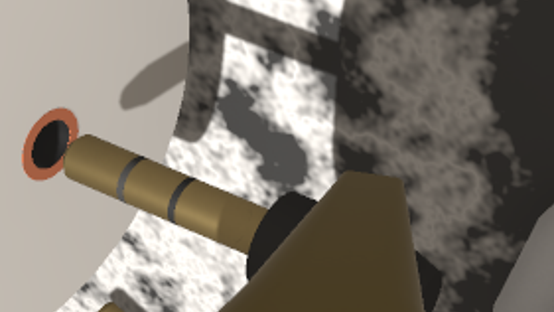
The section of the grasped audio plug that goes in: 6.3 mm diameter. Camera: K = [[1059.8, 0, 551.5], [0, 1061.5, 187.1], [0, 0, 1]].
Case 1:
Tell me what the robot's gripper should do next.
It's lined up and straight, so push it straight in.
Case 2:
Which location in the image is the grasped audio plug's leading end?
(74, 154)
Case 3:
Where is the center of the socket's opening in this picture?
(50, 144)
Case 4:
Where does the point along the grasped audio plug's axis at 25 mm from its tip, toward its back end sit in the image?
(240, 224)
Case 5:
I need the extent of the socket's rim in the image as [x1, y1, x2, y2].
[31, 119, 69, 169]
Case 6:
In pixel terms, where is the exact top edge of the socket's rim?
(62, 120)
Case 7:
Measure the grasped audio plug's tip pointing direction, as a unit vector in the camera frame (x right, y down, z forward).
[-0.92, -0.36, 0.18]
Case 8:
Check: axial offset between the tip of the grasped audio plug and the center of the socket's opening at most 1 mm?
No
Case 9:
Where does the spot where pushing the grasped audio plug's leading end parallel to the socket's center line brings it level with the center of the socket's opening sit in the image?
(50, 144)
